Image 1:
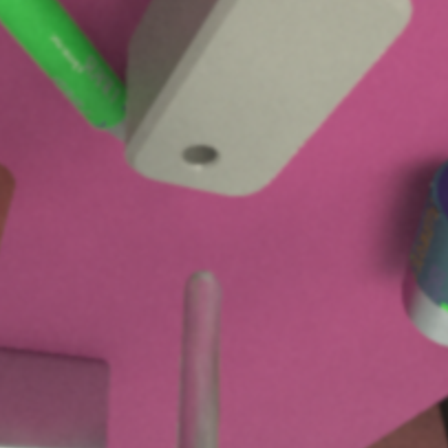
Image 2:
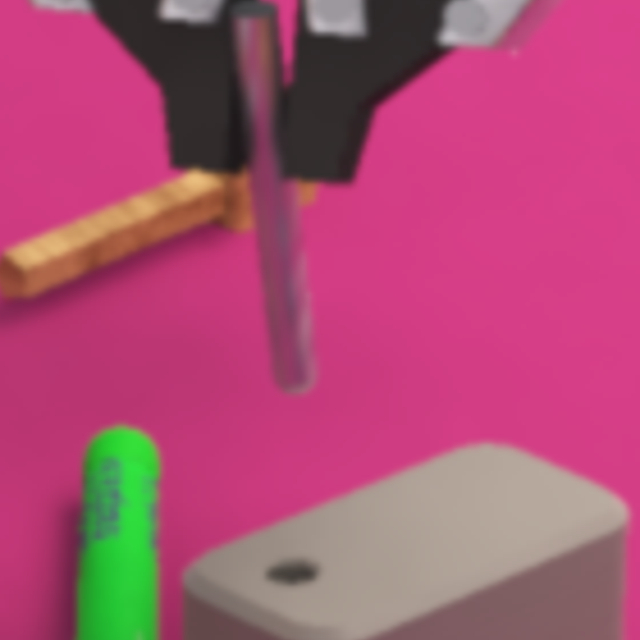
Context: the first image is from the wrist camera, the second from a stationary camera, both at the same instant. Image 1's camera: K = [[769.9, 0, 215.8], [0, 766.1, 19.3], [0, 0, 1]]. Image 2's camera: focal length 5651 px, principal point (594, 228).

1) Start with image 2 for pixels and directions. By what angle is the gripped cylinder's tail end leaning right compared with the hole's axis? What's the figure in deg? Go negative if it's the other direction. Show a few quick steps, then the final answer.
Tip at (296, 391)
30 mm back along its center line: (270, 161)
If it were straight, that would be at (299, 154)
The difference has a component of 28.4 px left
At about 8.74 px/mm, that's 28.4 / 8.74 = 3.2 mm
Its tail end leans asin(3.2 / 30) = 6° that way, so its tip points right
Final answer: -6
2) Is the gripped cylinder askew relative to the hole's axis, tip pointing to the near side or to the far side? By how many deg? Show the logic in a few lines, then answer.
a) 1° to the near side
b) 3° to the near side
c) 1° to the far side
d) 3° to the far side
If it were straight, the gripped cylinder would be seen about 65° from end-on
It's seen about 62° from end-on
Its tail end leans 65 - 62 = 3° to the near side, so its tip points to the far side
Final answer: d
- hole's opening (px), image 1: (199, 157)
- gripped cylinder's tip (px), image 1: (203, 271)
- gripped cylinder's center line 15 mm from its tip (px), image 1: (199, 379)
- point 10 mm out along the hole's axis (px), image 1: (202, 208)
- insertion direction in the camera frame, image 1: [-0.06, -0.70, 0.72]
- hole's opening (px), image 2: (290, 570)
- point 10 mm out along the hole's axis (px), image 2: (291, 494)
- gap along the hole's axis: 22.2 mm
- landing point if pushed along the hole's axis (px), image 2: (294, 561)
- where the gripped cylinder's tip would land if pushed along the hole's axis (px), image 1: (197, 149)
